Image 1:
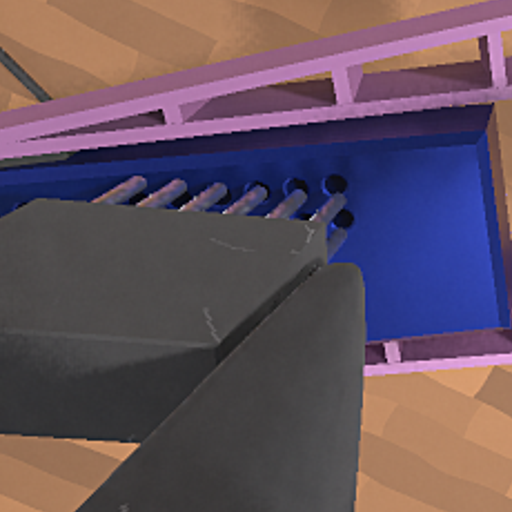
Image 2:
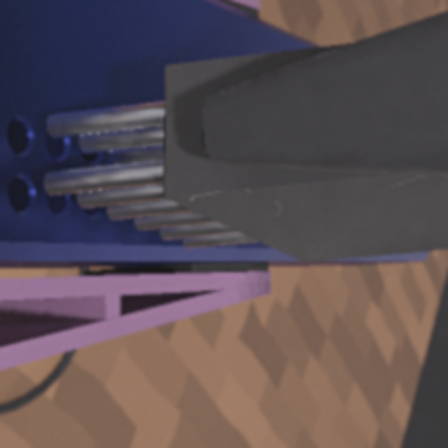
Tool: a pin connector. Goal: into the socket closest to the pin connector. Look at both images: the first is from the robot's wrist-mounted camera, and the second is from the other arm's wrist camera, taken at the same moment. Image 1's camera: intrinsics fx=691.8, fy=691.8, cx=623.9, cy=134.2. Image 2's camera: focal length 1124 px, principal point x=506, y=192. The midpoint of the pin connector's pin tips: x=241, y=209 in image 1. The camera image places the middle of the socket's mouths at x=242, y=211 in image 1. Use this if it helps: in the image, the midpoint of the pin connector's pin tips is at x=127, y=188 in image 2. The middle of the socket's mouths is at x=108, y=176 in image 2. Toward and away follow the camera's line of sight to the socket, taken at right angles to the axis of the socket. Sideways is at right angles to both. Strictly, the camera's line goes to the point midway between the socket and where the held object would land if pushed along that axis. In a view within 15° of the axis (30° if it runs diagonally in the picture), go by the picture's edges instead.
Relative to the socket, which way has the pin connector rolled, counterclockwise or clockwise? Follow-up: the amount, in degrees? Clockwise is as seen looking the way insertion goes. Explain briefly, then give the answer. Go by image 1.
Across its leading end, its midline runs from x=238, y=184 to x=243, y=233
Matched to the socket, that would run from x=234, y=184 to x=247, y=233
So it's rolled about 9° clockwise
Final answer: clockwise, 9 deg
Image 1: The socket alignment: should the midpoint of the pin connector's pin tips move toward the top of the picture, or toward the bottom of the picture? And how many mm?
down, 0.4 mm
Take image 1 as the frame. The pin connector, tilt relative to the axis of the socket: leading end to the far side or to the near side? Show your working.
If it were straight, the pin connector would be seen about 32° from end-on
It's seen about 37° from end-on
Its rear end leans 37 - 32 = 5° to the far side, so its leading end points to the near side
Final answer: near side
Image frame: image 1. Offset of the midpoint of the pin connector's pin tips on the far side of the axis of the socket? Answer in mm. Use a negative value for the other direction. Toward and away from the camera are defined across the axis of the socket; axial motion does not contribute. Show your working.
Image 1: leading end at x=241, y=209, socket at x=242, y=211
Image 2: leading end at x=127, y=188, socket at x=108, y=176
Let g be the gap along the axis, d the offset away from image 1's camera, and s the offset downward in image 1
s ≈ -0.4 mm
In image 1 it looks -0.2 mm out along the axis: 0.53 g + 0.85 d = -0.2
In image 2 it looks 1.6 mm out along the axis: 0.83 g + 0.48 d - 0.29 s = 1.6
Solving: g = 3.0 mm, d = -2.1 mm
Final answer: -2.1
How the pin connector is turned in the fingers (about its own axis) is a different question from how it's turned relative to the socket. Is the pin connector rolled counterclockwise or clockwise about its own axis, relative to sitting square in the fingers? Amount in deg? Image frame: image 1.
clockwise, 9 deg
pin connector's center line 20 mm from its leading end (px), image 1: x=143, y=292
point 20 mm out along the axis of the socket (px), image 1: x=164, y=286
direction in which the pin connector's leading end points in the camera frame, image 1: [-0.01, -0.33, 0.94]
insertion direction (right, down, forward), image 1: [-0.10, -0.30, 0.95]
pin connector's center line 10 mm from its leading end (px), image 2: x=225, y=178
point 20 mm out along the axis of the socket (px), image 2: x=296, y=159
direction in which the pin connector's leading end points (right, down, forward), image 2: [-0.98, 0.10, 0.16]
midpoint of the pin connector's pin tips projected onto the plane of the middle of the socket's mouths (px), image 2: x=100, y=191
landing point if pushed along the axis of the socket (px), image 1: x=250, y=200
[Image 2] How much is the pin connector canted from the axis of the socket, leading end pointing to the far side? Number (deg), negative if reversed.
-5
